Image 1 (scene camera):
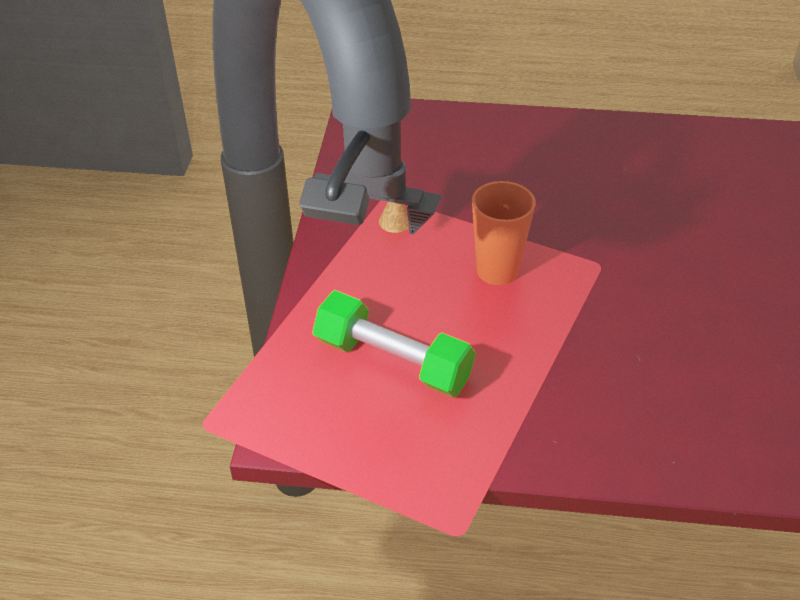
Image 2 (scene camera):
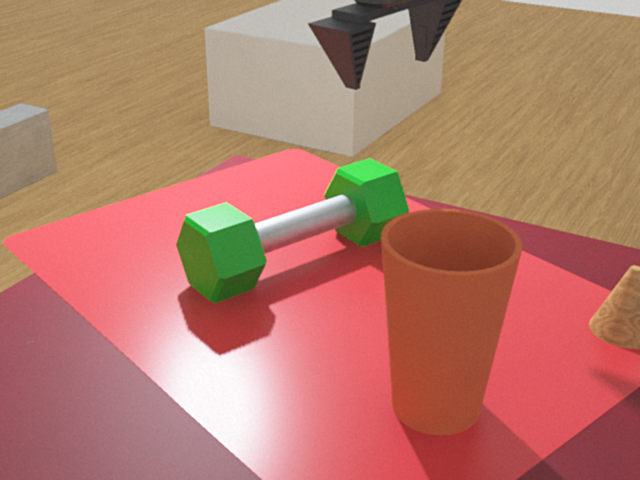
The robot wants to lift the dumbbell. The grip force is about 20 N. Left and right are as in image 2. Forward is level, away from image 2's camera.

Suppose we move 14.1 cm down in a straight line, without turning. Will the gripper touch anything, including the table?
Yes
